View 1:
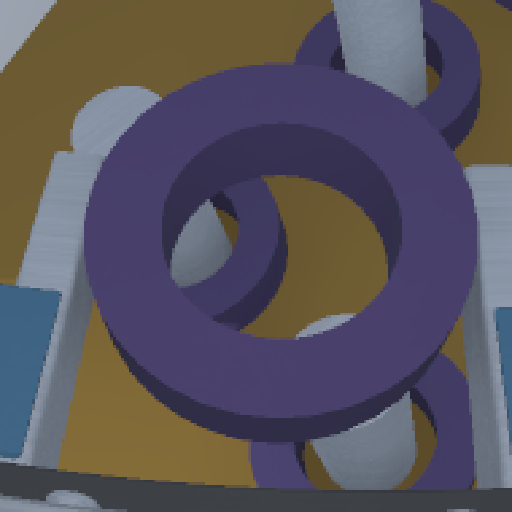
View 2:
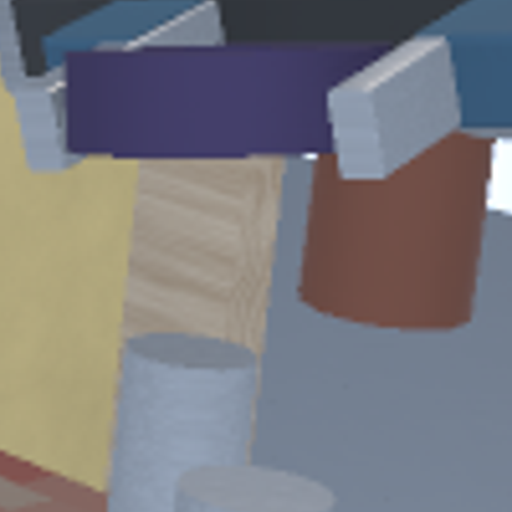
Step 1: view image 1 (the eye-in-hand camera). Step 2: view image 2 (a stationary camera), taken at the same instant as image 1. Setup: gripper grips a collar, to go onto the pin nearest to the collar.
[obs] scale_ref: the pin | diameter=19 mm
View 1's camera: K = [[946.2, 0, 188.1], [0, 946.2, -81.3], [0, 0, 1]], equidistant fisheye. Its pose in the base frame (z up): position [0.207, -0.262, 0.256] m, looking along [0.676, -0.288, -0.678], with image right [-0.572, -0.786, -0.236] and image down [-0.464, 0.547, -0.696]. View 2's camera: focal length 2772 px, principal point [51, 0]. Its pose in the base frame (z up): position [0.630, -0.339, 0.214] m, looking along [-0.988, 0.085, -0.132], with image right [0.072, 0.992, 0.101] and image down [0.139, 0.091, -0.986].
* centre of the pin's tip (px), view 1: [342, 371]
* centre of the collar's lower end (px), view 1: [279, 270]
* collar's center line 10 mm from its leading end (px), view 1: [281, 238]
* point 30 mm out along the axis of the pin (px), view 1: [319, 300]
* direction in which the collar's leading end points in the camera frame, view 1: [0.06, 0.69, 0.72]
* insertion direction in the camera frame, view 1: [0.24, 0.70, 0.68]
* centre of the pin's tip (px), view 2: [192, 351]
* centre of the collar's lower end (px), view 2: [229, 147]
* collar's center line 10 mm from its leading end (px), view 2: [227, 74]
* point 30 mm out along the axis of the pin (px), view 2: [215, 143]
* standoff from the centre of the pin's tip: 30.9 mm
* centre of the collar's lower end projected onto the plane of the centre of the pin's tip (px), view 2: [205, 363]
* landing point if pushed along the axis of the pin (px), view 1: [310, 347]

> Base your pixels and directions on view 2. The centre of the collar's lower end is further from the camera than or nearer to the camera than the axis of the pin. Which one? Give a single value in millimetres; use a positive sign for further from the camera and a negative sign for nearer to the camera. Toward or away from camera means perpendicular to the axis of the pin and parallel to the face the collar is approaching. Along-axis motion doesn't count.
-6.1

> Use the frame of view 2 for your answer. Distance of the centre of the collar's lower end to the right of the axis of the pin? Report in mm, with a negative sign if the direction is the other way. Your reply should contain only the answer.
2.0

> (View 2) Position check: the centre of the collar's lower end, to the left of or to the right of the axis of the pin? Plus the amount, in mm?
right, 2.0 mm

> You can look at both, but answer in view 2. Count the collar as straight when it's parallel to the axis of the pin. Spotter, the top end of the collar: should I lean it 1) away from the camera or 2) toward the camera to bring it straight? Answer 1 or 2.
2

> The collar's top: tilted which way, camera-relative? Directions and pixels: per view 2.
Away from the camera.

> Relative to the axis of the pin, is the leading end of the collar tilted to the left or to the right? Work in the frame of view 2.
right

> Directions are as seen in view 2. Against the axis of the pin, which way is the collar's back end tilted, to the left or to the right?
left
